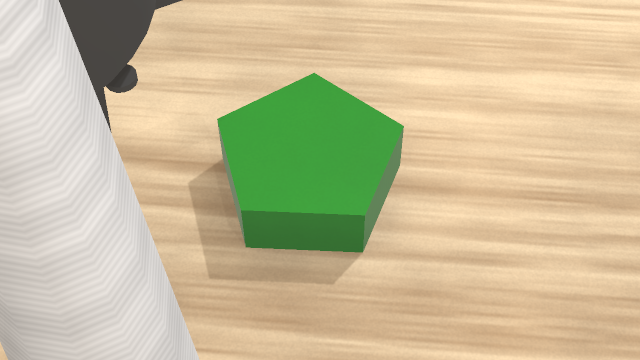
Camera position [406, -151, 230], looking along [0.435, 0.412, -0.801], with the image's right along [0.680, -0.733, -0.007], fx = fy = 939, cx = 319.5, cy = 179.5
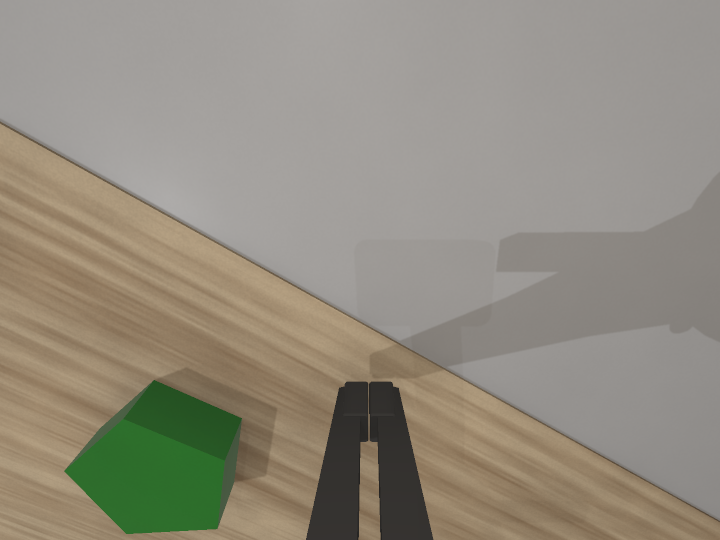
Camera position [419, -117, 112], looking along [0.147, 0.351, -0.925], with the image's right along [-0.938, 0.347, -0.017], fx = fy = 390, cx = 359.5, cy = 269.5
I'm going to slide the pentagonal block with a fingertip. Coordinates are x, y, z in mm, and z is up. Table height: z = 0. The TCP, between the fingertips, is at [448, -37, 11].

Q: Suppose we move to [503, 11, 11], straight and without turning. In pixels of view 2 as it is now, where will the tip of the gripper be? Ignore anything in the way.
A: [276, 526]

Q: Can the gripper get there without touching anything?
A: Yes
